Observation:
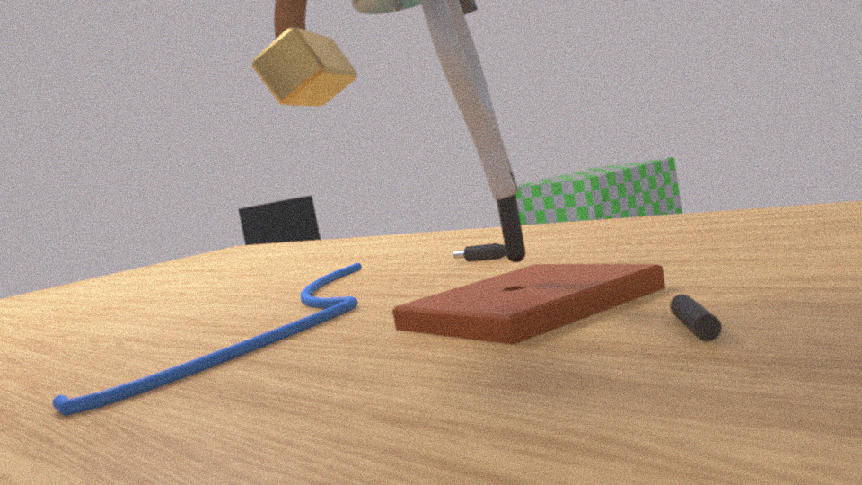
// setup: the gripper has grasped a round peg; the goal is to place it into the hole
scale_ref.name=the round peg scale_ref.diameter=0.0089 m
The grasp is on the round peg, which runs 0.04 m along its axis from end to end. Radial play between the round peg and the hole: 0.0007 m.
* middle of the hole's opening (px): (514, 288)
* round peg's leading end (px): (517, 262)
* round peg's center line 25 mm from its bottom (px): (507, 207)
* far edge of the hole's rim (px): (513, 286)
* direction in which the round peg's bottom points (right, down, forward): [0.18, 0.98, 0.10]
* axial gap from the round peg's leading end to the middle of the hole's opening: 10 mm
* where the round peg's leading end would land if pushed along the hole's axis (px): (521, 284)

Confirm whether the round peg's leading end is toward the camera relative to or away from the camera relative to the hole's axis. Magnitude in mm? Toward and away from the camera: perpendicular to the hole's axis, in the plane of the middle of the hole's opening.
Can't tell exactly from this view: probably between 1 mm toward and 11 mm away. A closer look or another angle would help.
